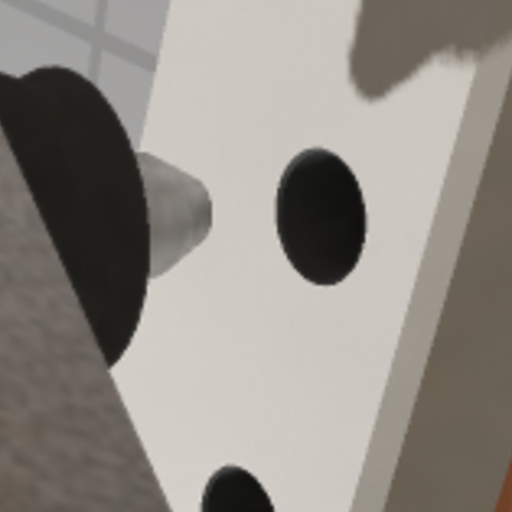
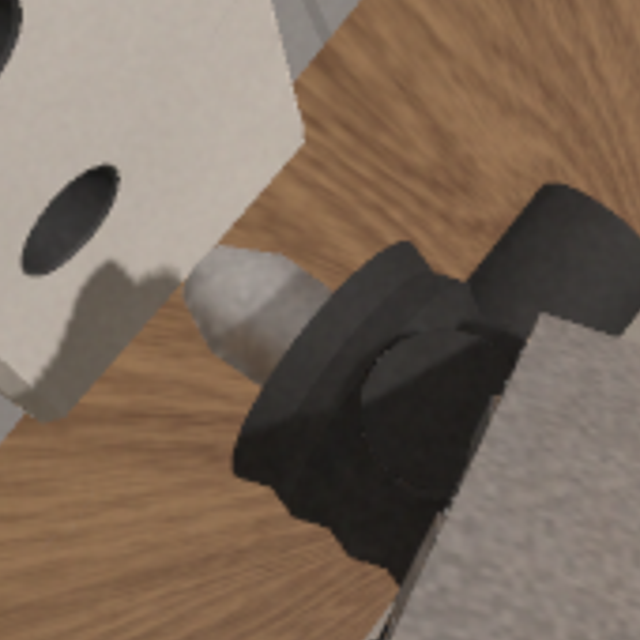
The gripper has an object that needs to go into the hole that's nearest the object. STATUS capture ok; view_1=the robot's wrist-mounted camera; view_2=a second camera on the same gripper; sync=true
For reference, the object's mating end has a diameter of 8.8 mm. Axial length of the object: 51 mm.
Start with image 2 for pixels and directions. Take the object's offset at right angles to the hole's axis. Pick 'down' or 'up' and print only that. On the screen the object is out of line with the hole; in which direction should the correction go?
down
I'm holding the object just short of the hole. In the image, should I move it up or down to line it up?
down
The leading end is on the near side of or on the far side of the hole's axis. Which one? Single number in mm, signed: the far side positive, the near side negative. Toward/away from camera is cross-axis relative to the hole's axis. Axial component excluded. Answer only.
0
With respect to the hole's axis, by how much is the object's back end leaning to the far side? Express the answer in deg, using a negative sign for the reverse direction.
-1
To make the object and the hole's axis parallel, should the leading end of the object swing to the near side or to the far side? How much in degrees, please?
near side, 1°
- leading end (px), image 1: (191, 210)
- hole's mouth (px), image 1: (319, 217)
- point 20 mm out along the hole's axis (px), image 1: (85, 241)
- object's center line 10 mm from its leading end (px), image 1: (70, 223)
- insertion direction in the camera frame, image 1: [0.82, -0.09, 0.56]
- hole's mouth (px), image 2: (71, 221)
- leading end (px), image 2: (204, 272)
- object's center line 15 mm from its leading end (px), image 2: (373, 393)
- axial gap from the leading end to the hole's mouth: 9 mm
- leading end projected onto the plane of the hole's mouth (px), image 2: (96, 193)
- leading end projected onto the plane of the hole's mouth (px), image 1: (297, 200)
